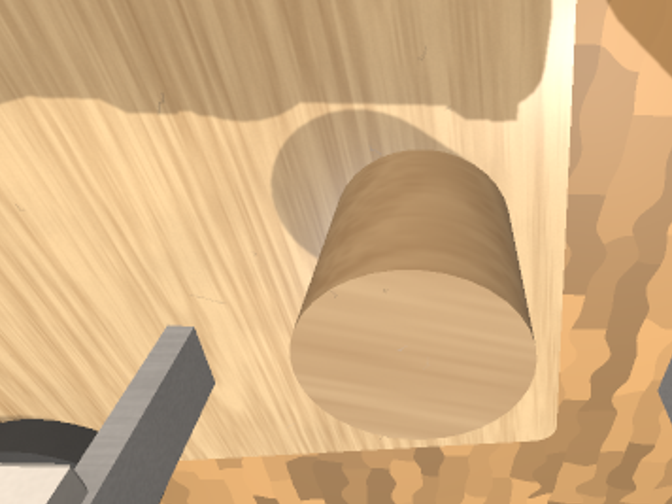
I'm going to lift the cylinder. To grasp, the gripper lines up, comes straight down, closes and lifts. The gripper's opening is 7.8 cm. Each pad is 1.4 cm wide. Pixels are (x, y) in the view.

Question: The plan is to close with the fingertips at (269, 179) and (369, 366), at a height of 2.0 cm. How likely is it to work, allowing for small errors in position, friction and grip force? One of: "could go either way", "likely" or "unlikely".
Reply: unlikely
